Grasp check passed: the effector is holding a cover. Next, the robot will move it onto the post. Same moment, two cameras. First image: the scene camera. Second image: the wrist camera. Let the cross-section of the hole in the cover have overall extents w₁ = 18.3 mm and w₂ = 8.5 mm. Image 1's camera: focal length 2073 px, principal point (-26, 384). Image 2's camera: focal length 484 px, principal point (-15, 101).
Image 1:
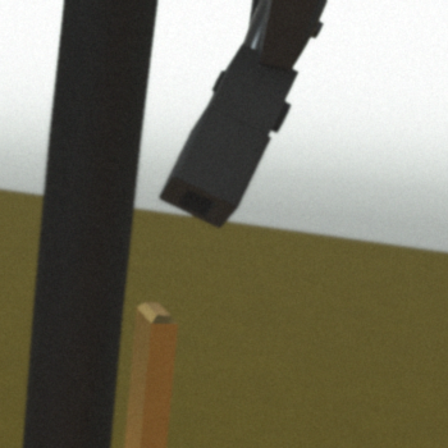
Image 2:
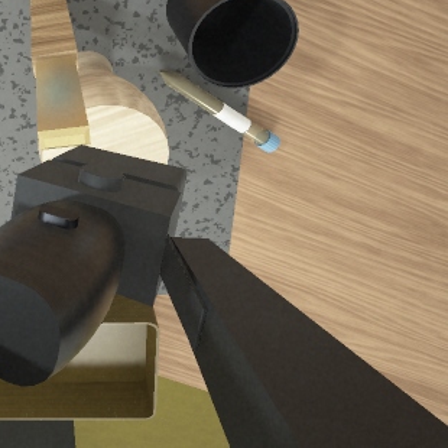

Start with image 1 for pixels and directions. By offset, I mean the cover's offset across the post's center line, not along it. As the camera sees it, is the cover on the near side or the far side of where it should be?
the near side
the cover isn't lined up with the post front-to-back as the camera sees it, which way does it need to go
back, away from the camera
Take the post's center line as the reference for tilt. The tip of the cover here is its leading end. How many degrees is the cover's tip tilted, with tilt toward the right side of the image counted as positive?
-20°
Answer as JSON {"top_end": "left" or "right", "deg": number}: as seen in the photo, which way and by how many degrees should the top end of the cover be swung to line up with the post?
{"top_end": "left", "deg": 20}
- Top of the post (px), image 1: (157, 308)
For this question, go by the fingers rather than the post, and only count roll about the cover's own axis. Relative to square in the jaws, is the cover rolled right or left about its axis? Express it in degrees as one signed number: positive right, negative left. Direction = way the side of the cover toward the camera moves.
-6
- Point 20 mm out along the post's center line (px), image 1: (163, 240)
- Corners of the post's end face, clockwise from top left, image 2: (44, 138), (84, 134), (85, 143), (45, 148)
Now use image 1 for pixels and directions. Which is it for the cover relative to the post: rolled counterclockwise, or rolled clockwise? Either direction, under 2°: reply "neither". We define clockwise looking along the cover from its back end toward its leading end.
Clockwise
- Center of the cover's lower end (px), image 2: (124, 190)
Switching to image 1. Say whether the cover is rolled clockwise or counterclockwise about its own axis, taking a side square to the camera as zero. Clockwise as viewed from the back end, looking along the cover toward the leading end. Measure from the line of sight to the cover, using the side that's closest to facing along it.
Counterclockwise
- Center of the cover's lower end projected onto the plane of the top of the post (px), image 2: (106, 125)
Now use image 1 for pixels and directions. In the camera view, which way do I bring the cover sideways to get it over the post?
To the left
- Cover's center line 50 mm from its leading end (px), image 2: (67, 251)
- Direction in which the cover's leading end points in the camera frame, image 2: [0.46, -0.06, 0.89]
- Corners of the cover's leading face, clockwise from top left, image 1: (172, 175), (238, 207), (219, 229), (157, 198)
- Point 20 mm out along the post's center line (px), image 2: (68, 177)
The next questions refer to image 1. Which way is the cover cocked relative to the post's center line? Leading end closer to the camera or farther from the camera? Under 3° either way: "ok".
Closer
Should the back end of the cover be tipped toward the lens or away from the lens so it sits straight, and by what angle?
Toward the lens, 27°
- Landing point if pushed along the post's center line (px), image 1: (185, 322)
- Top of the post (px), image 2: (64, 141)
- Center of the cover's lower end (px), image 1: (196, 203)
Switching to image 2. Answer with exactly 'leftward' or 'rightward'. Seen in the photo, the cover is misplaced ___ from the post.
rightward
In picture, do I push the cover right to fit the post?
No
